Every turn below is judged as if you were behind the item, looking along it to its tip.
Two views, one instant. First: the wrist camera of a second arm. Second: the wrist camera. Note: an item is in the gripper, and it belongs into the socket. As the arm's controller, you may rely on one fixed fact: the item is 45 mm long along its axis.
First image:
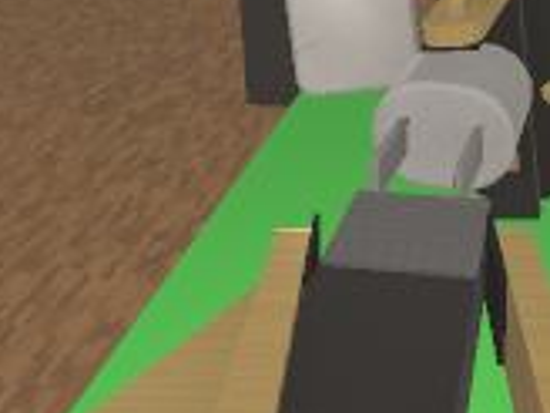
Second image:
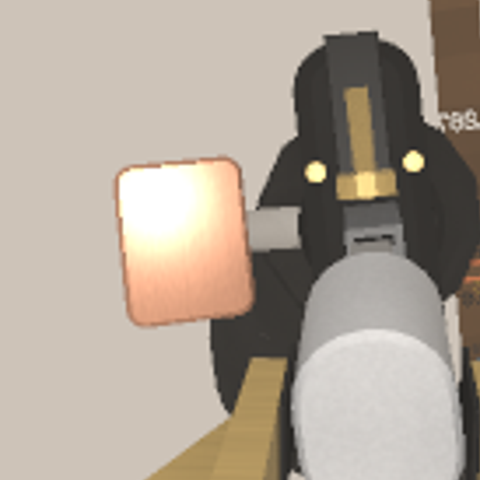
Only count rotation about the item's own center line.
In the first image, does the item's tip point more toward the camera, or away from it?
toward
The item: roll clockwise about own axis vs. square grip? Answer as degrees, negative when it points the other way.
-8
